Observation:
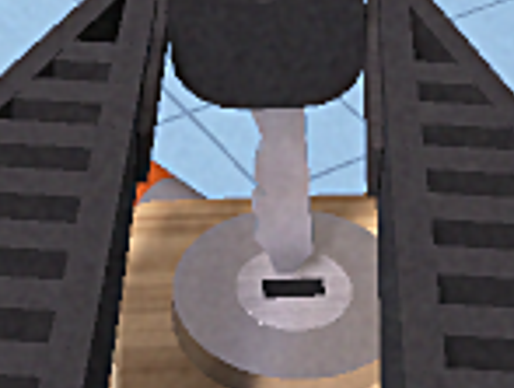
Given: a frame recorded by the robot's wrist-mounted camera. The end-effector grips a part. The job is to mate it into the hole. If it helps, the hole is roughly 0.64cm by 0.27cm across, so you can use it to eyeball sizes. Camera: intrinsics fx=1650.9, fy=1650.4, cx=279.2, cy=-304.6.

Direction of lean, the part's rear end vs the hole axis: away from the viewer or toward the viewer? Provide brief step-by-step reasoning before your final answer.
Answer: If it were straight, the part would be seen about 49° from end-on
It's seen about 43° from end-on
Its rear end leans 49 - 43 = 6° toward the viewer, so its tip points away from the viewer
So: toward

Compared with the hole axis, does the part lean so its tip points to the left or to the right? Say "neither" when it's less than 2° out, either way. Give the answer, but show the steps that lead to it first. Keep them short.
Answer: Tip at (285, 265)
30 mm back along its center line: (268, 42)
If it were straight, that would be at (299, 22)
The difference has a component of 29.8 px to the left
At about 10.24 px/mm, that's 29.8 / 10.24 = 2.9 mm
Its rear end leans asin(2.9 / 30) = 6° that way, so its tip points to the right
So: right

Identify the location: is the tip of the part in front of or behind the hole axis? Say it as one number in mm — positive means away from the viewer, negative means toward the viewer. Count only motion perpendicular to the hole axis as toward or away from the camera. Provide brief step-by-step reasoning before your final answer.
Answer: Tip at (285, 265), hole at (293, 288)
Gap along the axis ≈ 0.4 mm
Pushed straight in, it lands at (285, 267)
Its miss has a component of 19.8 px away from the viewer
Scale that way ≈ 6.68 px/mm
Offset = 19.8 / 6.68 = 3.0 mm
So: 3.0
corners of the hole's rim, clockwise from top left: (261, 280), (322, 277), (325, 296), (264, 298)
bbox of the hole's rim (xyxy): [261, 277, 325, 298]
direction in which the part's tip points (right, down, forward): [0.06, 0.88, 0.47]
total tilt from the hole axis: 9°
